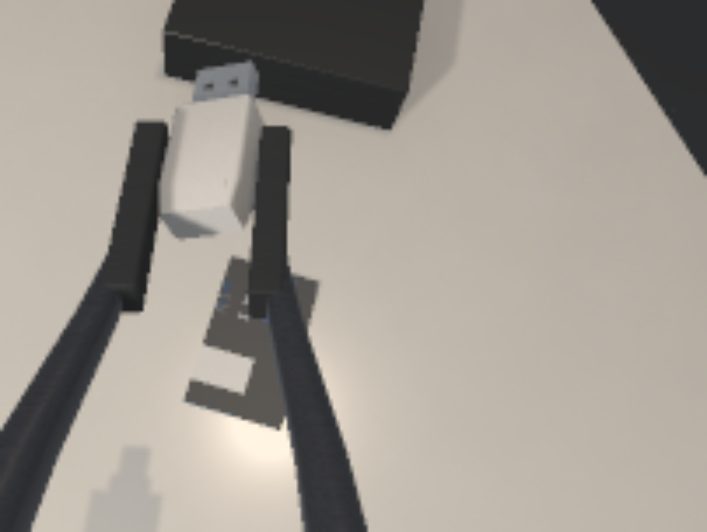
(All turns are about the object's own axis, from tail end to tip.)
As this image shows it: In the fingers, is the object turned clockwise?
no
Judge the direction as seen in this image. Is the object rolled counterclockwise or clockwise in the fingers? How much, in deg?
counterclockwise, 18°
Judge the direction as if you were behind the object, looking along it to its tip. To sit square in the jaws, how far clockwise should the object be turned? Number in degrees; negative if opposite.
18
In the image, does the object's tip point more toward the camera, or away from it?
away
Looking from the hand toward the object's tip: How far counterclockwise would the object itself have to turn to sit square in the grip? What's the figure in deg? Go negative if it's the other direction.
-18
